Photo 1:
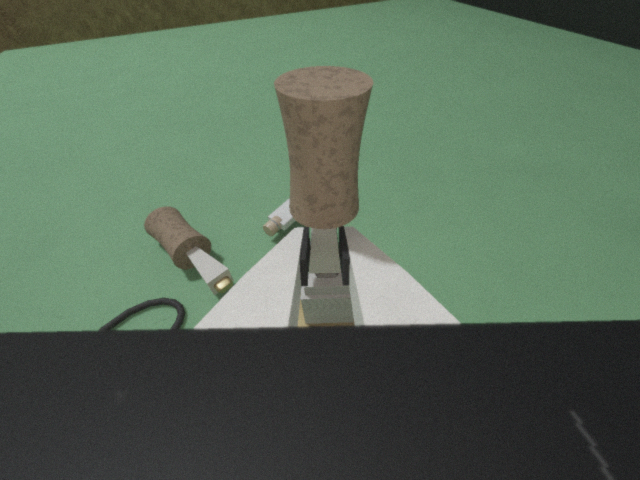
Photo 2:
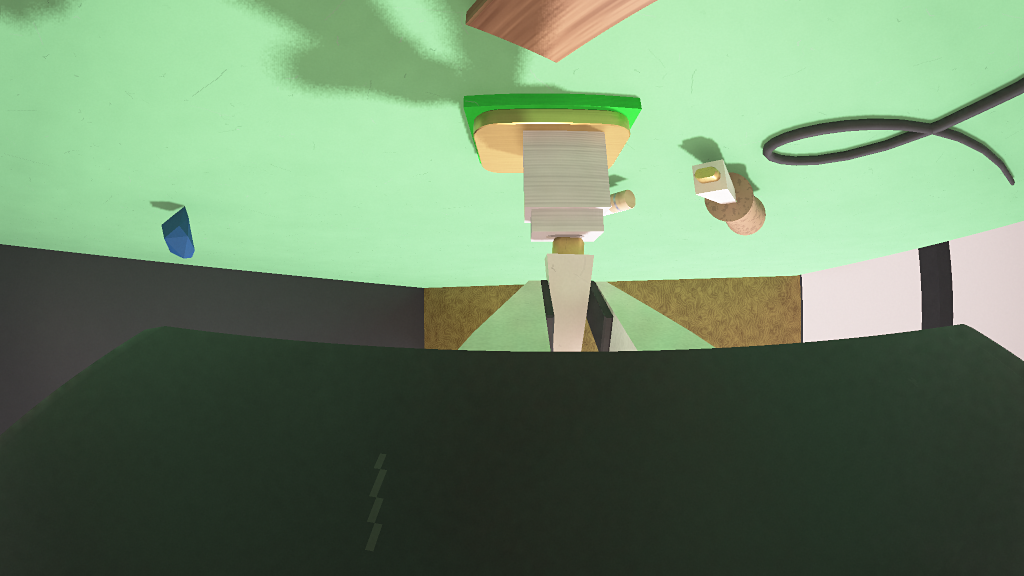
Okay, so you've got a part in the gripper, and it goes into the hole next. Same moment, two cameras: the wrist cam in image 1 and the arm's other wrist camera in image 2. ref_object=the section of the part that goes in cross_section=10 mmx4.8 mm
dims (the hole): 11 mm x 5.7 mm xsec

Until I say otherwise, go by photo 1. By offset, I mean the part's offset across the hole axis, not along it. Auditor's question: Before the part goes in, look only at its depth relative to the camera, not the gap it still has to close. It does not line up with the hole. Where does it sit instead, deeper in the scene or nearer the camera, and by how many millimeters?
Deeper in the scene, 1 mm
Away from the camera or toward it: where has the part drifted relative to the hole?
Away from it
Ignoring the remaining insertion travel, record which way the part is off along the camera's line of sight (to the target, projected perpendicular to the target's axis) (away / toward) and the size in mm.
Away, 1 mm
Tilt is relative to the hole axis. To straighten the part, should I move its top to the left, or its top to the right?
Top to the left
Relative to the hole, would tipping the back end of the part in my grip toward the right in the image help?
No
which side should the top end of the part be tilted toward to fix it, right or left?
left
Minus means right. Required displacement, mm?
-1 mm
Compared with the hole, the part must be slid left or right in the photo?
Right
